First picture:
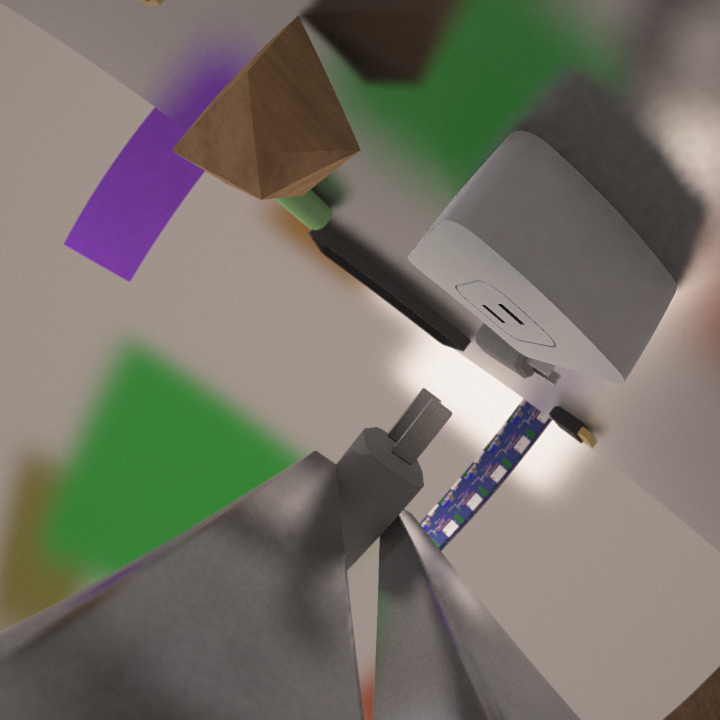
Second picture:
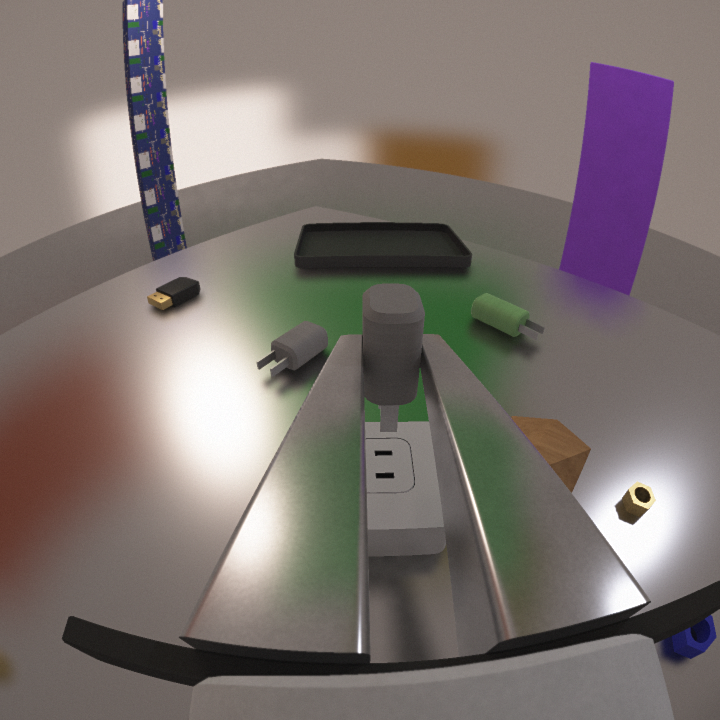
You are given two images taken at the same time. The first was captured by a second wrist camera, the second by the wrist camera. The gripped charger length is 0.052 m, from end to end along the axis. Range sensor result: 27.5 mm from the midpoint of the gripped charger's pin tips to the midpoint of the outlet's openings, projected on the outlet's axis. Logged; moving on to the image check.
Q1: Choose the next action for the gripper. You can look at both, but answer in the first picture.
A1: It's lined up and straight, so push it straight in.
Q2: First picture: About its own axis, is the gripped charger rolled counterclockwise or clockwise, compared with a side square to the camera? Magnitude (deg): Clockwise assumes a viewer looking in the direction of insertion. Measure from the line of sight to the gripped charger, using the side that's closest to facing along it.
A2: 17° clockwise
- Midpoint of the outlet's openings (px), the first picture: (502, 314)
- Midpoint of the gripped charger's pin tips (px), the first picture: (437, 399)
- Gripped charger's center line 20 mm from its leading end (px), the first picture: (389, 459)
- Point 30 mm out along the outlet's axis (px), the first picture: (431, 407)
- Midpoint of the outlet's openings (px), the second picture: (384, 464)
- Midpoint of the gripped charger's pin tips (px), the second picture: (387, 419)
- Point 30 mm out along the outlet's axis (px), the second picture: (387, 414)
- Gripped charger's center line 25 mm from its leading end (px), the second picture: (389, 367)
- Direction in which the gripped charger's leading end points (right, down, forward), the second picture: [0.01, 0.81, 0.59]
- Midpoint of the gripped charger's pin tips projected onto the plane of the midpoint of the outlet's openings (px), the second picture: (384, 463)
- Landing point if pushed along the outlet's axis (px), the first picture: (501, 314)
